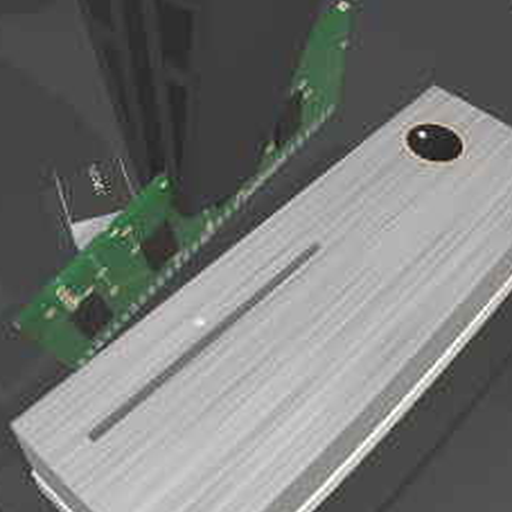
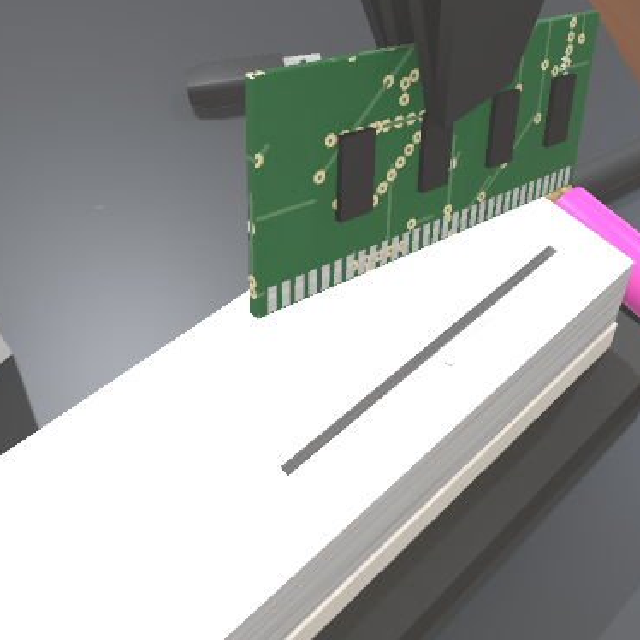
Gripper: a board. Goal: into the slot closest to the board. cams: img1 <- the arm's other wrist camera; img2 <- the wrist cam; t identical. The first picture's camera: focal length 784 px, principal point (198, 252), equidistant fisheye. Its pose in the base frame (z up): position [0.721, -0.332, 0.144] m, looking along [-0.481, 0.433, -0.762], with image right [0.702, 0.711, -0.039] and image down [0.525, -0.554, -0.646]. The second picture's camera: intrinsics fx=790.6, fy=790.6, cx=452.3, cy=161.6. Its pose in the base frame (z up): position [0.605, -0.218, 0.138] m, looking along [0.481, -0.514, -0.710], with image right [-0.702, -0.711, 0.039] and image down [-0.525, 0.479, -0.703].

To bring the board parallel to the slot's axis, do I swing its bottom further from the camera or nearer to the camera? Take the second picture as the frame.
Further
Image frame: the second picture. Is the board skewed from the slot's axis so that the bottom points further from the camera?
No
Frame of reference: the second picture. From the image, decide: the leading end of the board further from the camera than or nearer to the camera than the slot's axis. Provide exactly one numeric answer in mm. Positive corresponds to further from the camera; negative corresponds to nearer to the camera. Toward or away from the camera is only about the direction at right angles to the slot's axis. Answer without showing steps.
0
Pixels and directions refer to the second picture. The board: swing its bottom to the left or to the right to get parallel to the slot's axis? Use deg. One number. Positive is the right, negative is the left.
2.4
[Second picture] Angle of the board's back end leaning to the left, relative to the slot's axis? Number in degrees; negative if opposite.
-2.4
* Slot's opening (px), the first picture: (214, 334)
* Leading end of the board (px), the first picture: (209, 231)
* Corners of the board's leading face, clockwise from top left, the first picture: (325, 107), (332, 113), (81, 367), (74, 361)
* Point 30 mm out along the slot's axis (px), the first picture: (209, 232)
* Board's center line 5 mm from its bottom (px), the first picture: (206, 220)
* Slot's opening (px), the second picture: (434, 346)
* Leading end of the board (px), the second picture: (440, 238)
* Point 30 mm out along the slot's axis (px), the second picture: (439, 238)
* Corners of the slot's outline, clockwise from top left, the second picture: (283, 463), (547, 246), (555, 253), (291, 473)
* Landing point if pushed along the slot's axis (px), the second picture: (435, 347)
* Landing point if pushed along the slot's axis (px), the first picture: (213, 334)
